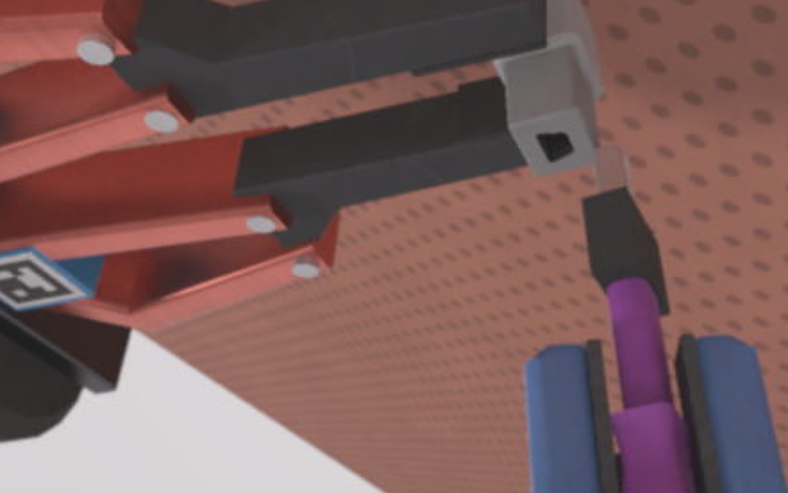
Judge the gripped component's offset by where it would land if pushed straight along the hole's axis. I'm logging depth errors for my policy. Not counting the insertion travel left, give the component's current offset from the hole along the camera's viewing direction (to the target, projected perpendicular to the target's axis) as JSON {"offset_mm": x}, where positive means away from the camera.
{"offset_mm": 3.7}

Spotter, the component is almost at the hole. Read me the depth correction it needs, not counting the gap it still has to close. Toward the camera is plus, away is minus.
+3.7 mm

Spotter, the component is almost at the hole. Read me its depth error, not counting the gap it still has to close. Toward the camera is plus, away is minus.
-3.7 mm

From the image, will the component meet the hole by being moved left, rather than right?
Yes

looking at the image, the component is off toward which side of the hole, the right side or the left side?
the right side

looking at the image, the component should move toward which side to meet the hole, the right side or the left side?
the left side
